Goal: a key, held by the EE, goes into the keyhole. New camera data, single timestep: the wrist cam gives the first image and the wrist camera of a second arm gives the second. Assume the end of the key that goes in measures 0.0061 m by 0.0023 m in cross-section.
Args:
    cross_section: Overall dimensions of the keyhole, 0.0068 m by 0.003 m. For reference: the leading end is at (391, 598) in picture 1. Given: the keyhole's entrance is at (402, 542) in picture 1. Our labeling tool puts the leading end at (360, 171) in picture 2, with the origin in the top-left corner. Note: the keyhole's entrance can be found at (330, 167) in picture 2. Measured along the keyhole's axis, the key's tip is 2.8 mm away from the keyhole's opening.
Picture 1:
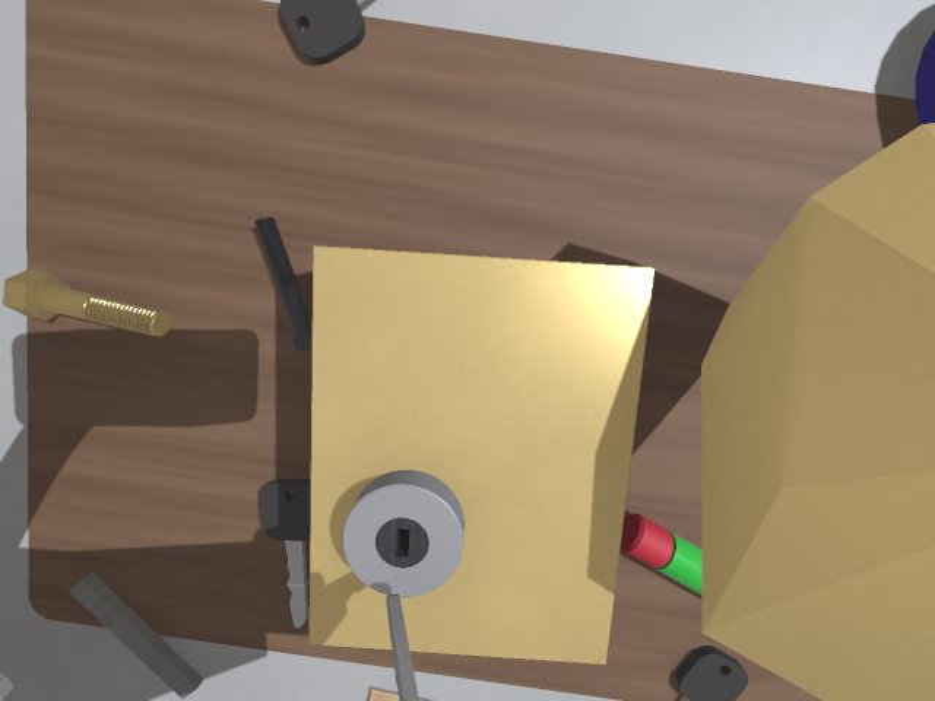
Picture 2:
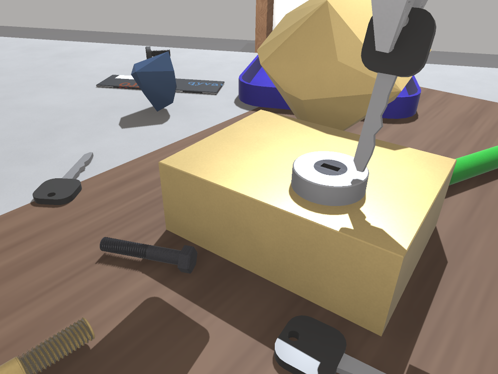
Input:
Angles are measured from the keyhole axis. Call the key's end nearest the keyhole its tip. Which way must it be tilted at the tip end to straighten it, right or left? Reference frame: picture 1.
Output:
right
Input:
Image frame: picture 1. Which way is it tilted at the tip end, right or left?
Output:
left
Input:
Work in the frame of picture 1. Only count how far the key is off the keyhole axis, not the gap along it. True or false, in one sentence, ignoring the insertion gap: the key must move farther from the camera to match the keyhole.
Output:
False, it must not move farther from the camera.
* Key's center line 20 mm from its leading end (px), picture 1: (405, 683)
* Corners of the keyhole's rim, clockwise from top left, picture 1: (396, 528), (409, 529), (408, 557), (394, 556)
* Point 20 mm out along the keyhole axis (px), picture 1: (382, 613)
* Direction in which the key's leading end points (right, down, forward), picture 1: [-0.30, -0.15, 0.94]
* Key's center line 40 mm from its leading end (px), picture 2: (394, 50)
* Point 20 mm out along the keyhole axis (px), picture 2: (337, 114)
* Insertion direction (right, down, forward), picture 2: [-0.01, 0.85, 0.52]
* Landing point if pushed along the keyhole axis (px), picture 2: (359, 178)
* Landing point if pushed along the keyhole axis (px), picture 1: (394, 589)
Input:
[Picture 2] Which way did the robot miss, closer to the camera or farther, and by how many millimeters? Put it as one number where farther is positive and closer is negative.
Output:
-5 mm
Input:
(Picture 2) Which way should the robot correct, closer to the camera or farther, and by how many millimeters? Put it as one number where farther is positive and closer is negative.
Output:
+5 mm
